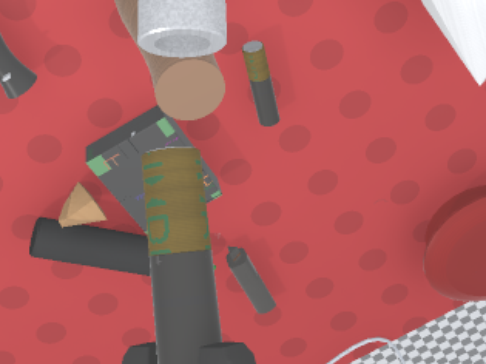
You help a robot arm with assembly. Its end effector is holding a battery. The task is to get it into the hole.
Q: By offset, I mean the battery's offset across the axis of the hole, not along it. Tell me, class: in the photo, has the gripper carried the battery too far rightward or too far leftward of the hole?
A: It has carried it too far leftward.
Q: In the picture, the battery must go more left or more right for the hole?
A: More right
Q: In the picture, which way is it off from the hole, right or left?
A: left
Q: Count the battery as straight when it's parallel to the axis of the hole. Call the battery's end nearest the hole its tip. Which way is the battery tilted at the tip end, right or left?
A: Left
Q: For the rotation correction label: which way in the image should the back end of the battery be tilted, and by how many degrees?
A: Left, 5.7°
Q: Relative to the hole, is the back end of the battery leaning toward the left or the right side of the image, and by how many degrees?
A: Toward the right side, 5.7 degrees
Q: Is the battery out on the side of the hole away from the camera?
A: No
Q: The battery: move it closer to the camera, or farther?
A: Farther
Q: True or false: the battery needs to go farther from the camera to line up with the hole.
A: True
